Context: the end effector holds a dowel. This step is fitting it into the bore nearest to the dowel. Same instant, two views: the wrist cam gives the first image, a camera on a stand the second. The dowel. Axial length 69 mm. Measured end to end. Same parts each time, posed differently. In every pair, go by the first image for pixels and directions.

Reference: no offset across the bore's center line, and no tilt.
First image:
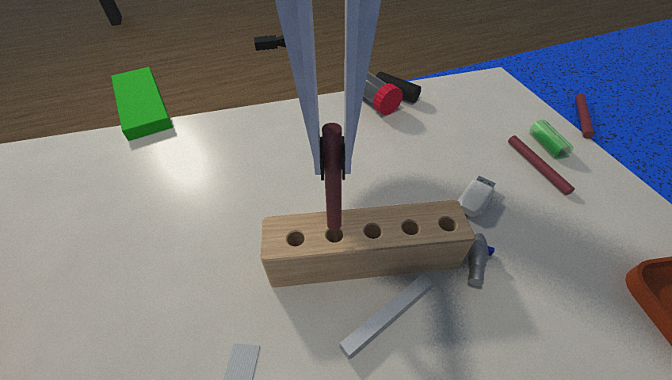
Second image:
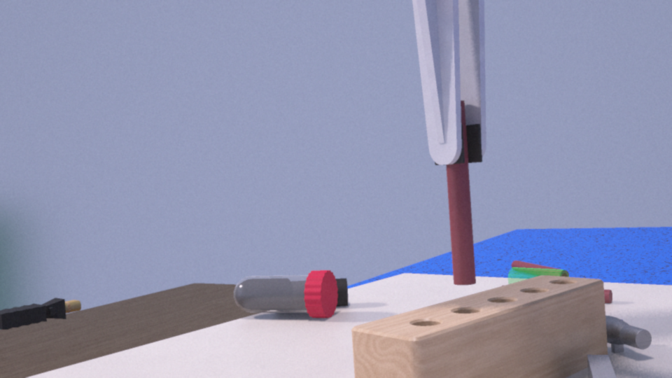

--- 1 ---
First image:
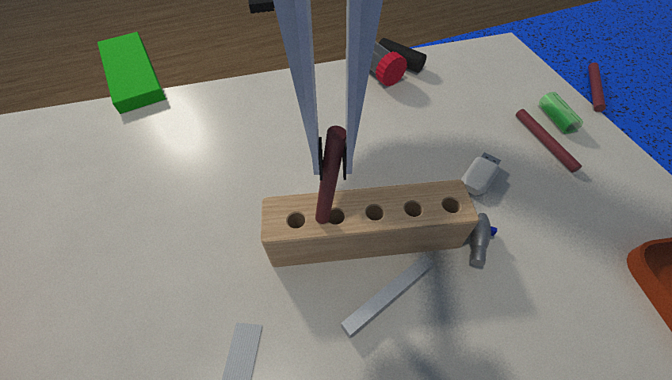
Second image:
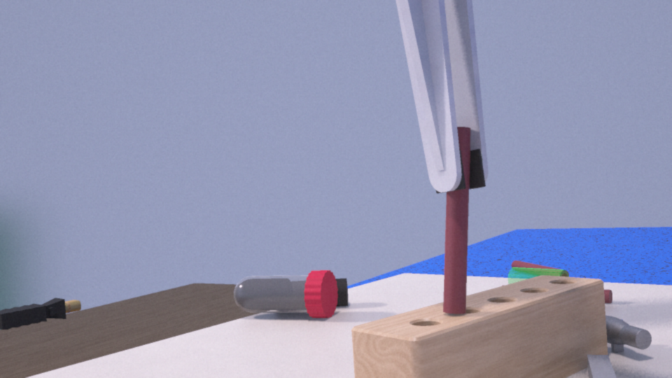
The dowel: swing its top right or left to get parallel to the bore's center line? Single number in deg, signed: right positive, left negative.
-8
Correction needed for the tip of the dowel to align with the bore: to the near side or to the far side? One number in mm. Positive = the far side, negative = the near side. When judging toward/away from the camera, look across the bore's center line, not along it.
1.0
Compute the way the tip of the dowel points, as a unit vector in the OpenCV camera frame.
[-0.12, 0.58, 0.80]

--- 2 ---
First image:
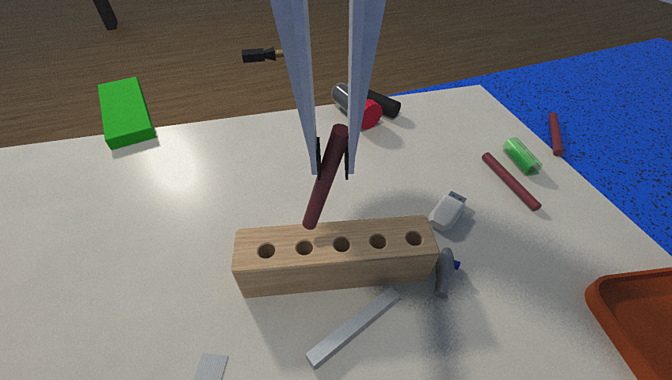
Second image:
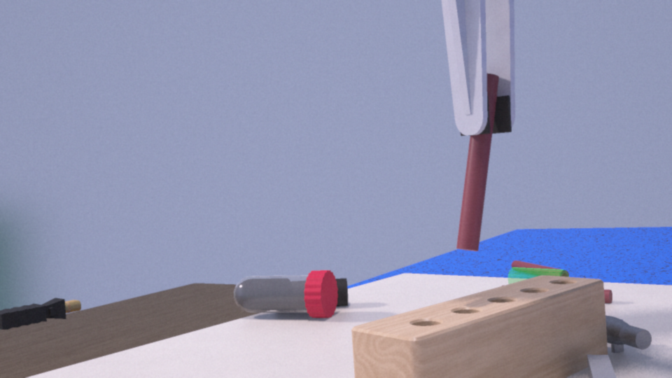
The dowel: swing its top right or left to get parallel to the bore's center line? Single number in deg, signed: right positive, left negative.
-14
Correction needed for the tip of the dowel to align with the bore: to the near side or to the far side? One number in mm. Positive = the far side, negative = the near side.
-0.9
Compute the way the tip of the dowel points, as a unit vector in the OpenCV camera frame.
[-0.26, 0.65, 0.72]
